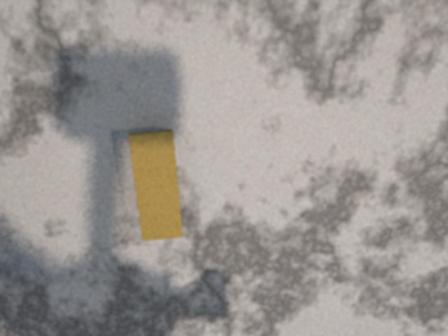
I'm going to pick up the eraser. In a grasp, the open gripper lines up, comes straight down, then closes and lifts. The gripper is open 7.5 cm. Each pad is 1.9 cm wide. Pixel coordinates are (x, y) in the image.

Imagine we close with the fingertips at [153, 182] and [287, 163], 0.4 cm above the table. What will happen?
A finger hits the eraser on the way in.
